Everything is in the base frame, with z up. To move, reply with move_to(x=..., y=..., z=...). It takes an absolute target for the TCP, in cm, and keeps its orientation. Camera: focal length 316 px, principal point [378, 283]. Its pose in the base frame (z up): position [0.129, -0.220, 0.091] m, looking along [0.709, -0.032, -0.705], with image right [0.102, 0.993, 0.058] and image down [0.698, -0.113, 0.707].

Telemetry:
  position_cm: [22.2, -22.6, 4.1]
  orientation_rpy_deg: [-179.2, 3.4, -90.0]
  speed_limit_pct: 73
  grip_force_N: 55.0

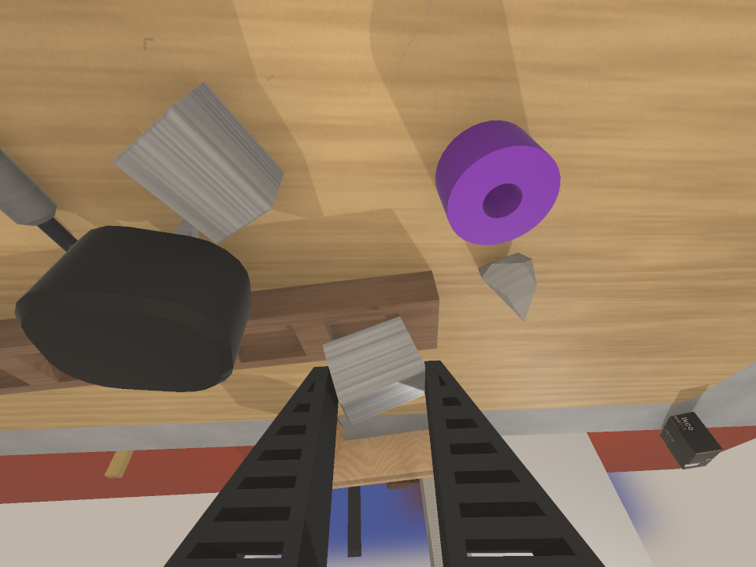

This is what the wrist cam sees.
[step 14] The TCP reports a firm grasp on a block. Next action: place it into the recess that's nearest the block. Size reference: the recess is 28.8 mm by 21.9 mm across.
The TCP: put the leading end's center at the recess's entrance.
move_to(x=23.2, y=-22.7, z=3.0)
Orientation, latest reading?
[-179.2, 3.4, -90.0]
